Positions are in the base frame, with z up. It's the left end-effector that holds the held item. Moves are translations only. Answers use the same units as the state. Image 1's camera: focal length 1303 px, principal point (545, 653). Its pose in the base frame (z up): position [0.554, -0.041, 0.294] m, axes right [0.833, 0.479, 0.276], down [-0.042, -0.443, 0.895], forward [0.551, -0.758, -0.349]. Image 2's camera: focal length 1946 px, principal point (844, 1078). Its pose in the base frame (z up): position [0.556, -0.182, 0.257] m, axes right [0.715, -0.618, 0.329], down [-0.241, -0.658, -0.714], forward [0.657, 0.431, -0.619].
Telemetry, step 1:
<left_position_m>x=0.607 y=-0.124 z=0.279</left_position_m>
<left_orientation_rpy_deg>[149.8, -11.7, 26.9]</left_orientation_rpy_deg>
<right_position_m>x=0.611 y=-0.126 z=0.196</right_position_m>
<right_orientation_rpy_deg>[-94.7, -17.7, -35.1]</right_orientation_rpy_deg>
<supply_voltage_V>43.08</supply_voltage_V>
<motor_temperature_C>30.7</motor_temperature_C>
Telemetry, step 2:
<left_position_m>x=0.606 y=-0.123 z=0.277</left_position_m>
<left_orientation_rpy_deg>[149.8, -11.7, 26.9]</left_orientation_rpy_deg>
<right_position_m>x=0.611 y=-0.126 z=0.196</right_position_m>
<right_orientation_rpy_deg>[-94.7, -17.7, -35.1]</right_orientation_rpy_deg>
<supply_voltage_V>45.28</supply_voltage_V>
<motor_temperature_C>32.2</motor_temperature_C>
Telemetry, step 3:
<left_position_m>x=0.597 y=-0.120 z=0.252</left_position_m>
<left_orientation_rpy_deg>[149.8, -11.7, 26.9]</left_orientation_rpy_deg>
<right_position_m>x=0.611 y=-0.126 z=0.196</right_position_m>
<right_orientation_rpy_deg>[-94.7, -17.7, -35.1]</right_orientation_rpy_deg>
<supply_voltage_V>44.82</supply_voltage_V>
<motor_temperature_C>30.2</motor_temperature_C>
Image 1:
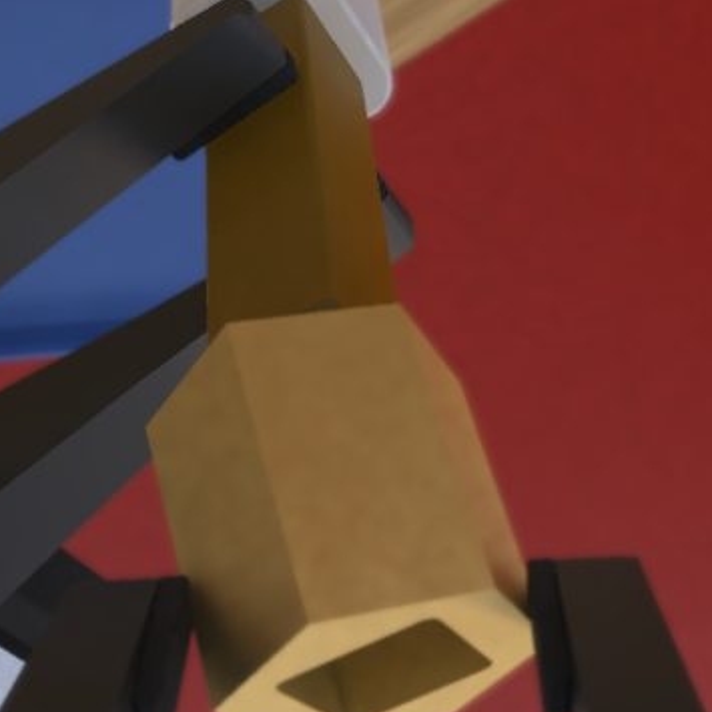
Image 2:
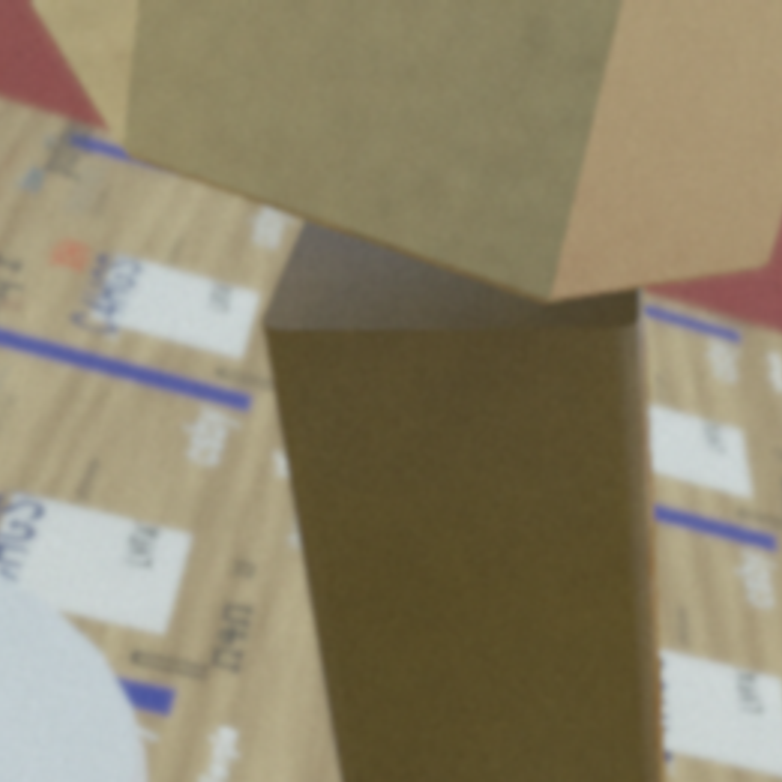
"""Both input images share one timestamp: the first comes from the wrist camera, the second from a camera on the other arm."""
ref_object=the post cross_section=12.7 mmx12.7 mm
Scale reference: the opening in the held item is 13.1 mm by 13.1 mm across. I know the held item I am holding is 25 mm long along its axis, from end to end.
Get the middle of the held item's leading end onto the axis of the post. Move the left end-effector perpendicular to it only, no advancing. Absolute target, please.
x=0.598 y=-0.121 z=0.252
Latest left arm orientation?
[149.8, -11.7, 26.9]
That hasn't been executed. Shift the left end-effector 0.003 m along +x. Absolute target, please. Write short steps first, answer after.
Now at x=0.597 y=-0.120 z=0.252
Move by x=0.003 y=0.000 z=0.000
x: 0.597 + 0.003 = 0.600
y: -0.120 + 0.000 = -0.120
z: 0.252 + 0.000 = 0.252
Final answer: x=0.600 y=-0.120 z=0.252
